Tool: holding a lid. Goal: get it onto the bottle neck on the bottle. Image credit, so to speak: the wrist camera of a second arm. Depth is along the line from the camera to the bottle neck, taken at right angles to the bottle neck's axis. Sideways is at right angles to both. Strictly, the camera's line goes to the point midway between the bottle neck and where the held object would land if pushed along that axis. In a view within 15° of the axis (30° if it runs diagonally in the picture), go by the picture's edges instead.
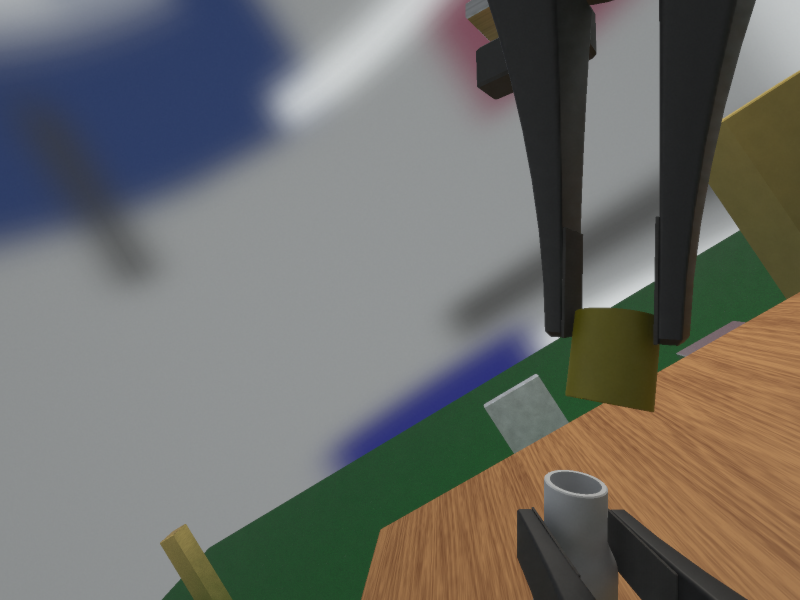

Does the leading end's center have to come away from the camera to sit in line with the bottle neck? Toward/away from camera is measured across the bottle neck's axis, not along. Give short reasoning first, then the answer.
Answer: Leading end at (607, 403), bottle neck at (575, 482)
Gap along the axis ≈ 30.5 mm
Pushed straight on, it lands at (606, 504)
Its miss has a component of 16.1 px towards the camera
Scale that way ≈ 1.4 px/mm
Offset = 16.1 / 1.4 = 11.5 mm
Answer: yes
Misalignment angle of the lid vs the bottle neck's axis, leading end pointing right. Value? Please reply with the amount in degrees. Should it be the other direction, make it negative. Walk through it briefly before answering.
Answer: Leading end at (607, 403)
20 mm back along its center line: (614, 338)
If it were straight, that would be at (608, 337)
The difference has a component of 6.4 px right
At about 3.75 px/mm, that's 6.4 / 3.75 = 1.7 mm
Its back end leans asin(1.7 / 20) = 5° that way, so its leading end points left
Answer: -5
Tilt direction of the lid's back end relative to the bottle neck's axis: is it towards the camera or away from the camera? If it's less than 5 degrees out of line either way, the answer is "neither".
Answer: away
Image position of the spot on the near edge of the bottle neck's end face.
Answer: (573, 495)
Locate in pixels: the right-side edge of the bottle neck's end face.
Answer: (608, 488)
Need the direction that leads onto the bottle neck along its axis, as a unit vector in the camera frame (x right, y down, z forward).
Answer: [-0.01, 1.00, 0.01]
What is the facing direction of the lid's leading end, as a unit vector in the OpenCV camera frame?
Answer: [-0.19, 0.97, -0.16]
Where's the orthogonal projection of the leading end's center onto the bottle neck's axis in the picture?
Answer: (576, 392)
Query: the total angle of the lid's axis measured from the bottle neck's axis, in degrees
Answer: 14 degrees
